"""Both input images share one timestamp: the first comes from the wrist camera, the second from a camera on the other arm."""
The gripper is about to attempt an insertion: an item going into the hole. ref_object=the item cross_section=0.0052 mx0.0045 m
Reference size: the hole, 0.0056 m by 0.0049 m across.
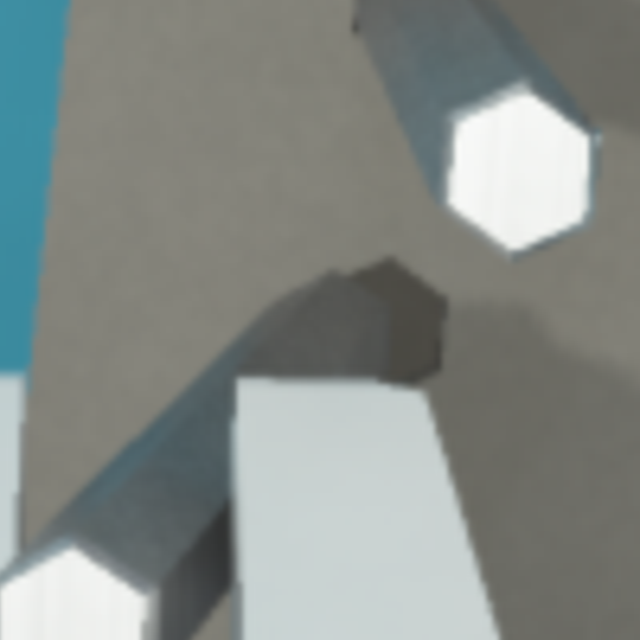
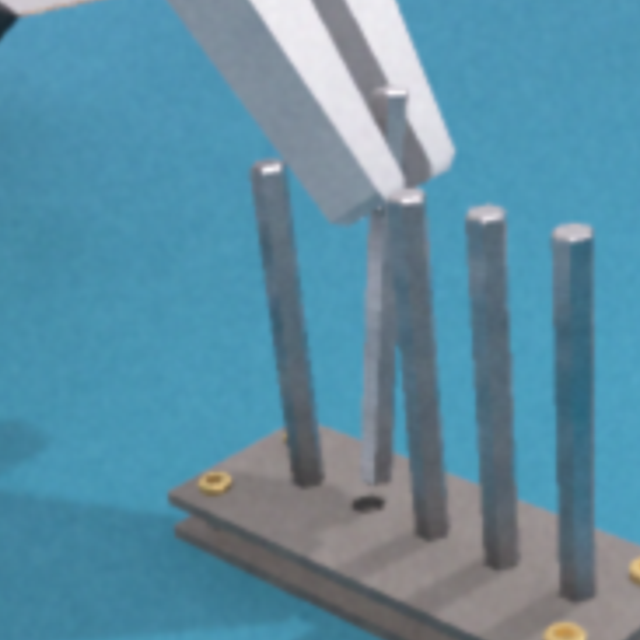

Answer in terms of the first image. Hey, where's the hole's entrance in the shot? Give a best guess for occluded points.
(383, 328)

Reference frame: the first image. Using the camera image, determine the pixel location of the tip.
(333, 335)

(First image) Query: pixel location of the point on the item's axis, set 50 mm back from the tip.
(112, 588)

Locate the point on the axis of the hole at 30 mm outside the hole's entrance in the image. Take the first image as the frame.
(431, 484)

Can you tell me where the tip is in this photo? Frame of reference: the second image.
(376, 479)

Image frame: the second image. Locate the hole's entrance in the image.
(368, 504)

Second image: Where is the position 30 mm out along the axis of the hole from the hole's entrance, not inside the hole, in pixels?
(348, 320)

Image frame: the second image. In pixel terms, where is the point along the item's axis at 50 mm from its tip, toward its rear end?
(389, 138)

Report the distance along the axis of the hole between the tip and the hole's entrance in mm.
3 mm

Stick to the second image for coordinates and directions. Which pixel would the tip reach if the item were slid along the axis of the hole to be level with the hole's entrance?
(378, 498)

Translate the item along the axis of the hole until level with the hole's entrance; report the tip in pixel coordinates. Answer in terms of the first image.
(330, 321)

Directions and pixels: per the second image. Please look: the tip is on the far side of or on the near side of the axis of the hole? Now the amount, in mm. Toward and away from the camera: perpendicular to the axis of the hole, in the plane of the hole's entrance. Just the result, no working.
far side, 1 mm

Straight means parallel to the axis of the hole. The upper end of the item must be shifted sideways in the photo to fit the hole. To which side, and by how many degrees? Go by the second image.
Left, 7°

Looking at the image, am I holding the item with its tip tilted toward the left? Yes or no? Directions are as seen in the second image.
Yes

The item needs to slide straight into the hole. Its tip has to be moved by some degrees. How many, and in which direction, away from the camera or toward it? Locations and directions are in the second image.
6 degrees, away from the camera.

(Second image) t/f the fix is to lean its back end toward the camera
true

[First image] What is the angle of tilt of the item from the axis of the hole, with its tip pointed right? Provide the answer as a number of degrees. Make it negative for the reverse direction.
9

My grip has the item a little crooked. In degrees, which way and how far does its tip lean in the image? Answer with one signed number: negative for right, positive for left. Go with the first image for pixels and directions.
-9°
